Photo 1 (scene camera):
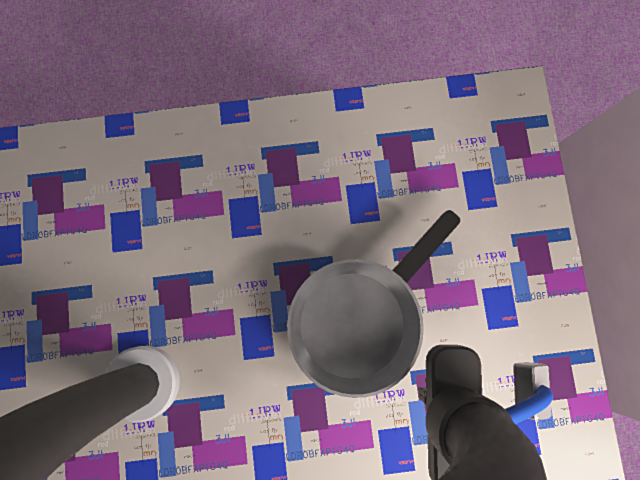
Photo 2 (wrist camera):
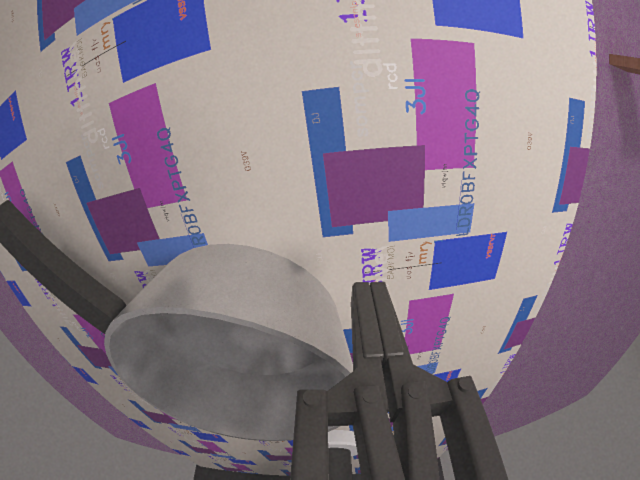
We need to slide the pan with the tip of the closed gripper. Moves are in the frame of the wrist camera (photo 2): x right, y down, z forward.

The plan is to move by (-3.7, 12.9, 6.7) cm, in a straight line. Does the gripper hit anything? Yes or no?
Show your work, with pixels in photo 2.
Path of the gripper's tip: (367, 294) to (295, 440)
Height above the table: 5.3 cm to 6.4 cm
After 2.5 cm, a finger hits the pan at (334, 358).
Answer: Yes

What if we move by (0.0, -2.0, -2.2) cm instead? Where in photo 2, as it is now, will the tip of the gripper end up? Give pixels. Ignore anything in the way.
(380, 244)
